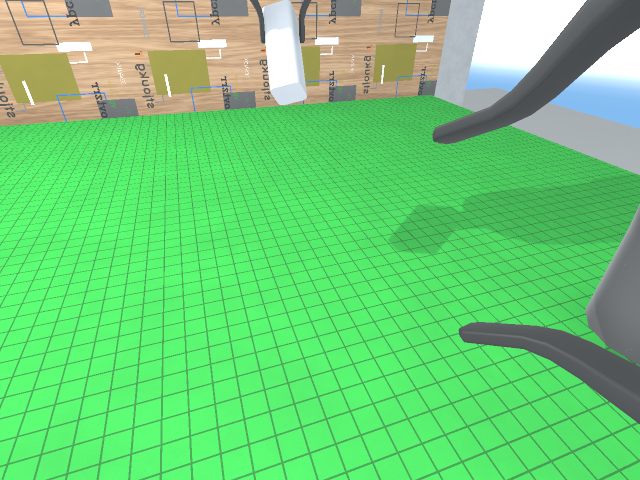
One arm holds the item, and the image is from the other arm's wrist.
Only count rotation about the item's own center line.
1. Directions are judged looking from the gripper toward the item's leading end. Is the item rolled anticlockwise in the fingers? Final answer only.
no
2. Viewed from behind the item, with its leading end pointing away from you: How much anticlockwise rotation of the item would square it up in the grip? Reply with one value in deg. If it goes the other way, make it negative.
22.0
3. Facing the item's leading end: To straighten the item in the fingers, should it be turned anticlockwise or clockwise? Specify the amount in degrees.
22.0° clockwise
